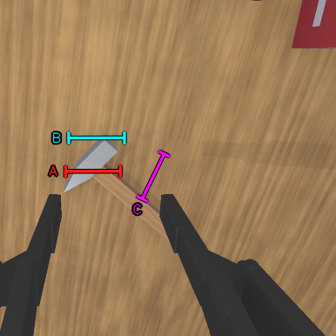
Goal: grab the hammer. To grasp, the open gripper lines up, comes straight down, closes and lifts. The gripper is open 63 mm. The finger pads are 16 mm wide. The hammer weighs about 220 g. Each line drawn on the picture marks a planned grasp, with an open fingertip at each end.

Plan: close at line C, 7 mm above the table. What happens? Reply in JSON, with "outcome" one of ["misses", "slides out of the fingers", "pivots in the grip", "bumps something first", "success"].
{"outcome": "bumps something first"}
